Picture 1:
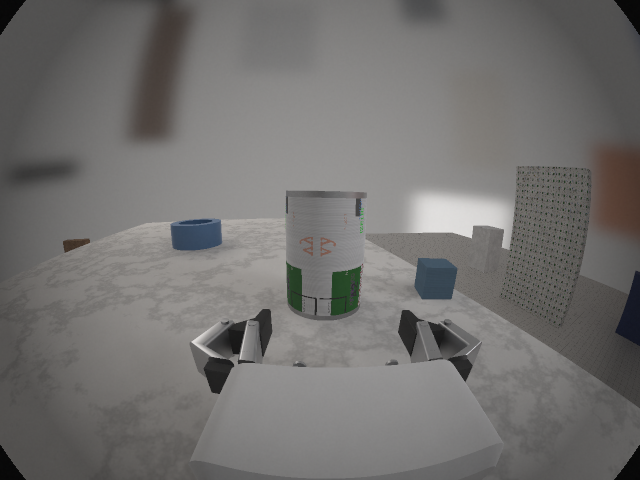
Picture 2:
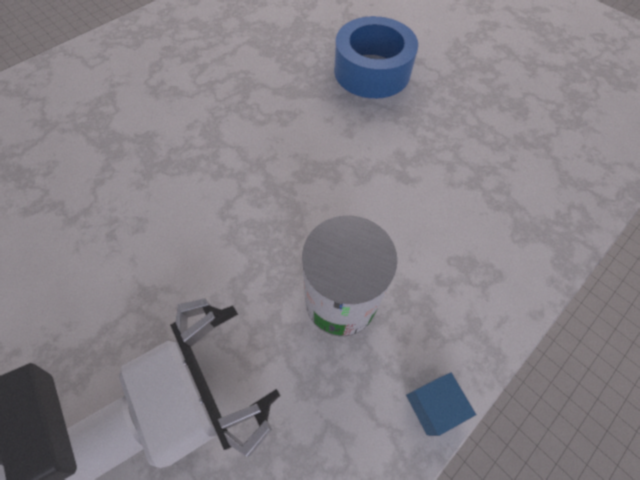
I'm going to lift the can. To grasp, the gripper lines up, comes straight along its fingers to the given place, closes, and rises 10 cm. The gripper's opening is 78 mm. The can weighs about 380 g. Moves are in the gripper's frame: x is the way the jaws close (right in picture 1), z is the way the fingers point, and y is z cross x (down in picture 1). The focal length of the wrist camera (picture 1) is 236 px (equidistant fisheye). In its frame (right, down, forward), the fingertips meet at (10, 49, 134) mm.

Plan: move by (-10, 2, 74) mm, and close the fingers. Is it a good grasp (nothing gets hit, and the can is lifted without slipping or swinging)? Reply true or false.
false
